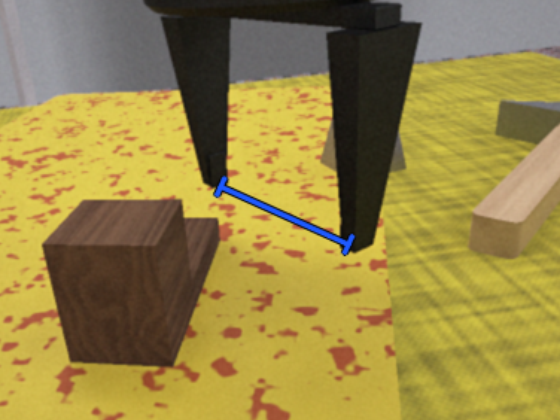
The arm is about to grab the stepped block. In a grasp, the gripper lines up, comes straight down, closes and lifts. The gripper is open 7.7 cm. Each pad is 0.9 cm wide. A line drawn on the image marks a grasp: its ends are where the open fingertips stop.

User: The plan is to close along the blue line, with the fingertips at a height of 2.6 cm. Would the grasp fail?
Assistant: Yes
